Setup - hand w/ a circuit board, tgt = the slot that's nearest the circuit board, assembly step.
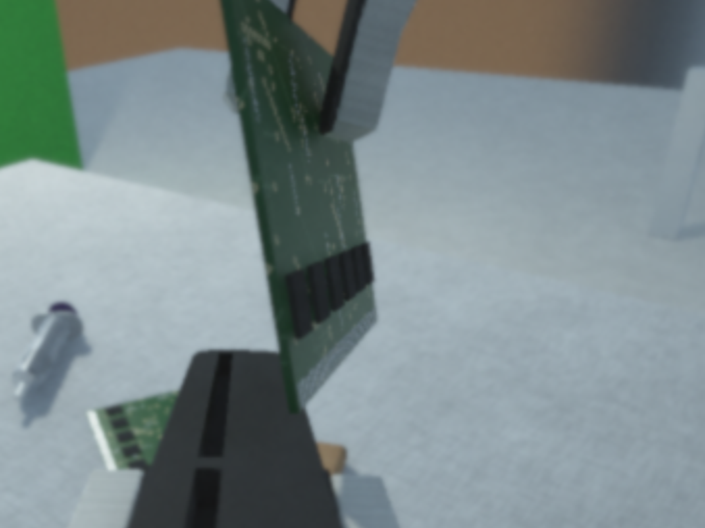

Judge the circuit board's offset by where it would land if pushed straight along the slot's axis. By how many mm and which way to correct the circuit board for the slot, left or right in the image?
24.4 mm left
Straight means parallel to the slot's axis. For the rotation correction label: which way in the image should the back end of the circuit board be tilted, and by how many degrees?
Right, 11.6°
